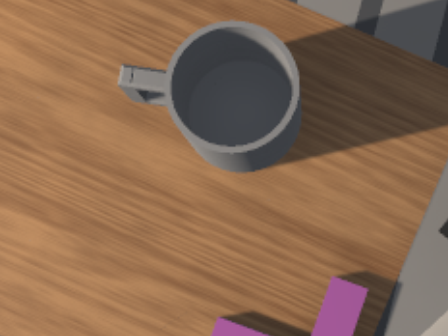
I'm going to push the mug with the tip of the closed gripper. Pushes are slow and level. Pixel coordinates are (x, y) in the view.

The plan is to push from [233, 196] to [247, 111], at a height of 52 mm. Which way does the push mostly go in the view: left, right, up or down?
up

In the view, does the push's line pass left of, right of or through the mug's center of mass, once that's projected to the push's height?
Right of it

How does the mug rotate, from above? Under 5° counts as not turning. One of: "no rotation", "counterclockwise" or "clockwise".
counterclockwise
